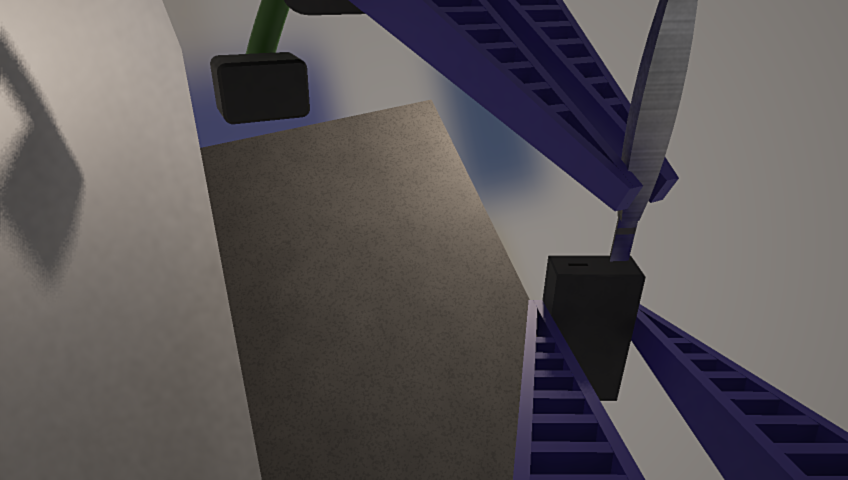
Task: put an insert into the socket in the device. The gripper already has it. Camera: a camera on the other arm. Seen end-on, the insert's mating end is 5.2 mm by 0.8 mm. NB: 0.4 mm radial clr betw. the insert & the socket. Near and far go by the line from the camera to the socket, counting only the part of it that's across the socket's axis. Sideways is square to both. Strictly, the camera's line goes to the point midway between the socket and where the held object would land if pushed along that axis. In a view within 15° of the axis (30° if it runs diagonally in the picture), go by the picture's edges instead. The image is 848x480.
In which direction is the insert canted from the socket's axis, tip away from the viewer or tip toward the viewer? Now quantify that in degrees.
5.7 degrees away

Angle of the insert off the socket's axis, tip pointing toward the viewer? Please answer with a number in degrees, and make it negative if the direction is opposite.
-5.7

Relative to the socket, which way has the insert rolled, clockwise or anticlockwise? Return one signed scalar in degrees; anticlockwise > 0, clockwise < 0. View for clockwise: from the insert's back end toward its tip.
2.7

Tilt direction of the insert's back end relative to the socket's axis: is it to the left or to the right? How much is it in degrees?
1.0 degrees right

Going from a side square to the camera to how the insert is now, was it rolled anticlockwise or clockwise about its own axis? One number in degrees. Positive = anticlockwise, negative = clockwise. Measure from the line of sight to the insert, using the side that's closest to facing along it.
26.3

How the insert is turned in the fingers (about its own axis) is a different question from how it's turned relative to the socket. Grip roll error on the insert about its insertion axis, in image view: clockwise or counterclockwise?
clockwise

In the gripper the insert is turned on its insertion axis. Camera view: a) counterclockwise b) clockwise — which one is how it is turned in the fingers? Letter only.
b

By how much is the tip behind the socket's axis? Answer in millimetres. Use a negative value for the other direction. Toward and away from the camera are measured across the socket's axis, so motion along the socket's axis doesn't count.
-9.0

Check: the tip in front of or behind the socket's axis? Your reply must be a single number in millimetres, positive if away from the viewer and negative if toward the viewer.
-9.0

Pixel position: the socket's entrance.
[578, 264]

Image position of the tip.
[618, 260]

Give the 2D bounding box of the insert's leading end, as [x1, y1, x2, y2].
[608, 258, 628, 261]

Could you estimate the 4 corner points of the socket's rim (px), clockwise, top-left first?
[567, 263], [587, 263], [588, 266], [568, 266]

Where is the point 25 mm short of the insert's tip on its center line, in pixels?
[637, 177]

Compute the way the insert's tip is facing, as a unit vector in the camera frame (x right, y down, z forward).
[0.01, 0.83, 0.55]

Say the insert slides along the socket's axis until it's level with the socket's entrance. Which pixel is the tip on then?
[613, 286]
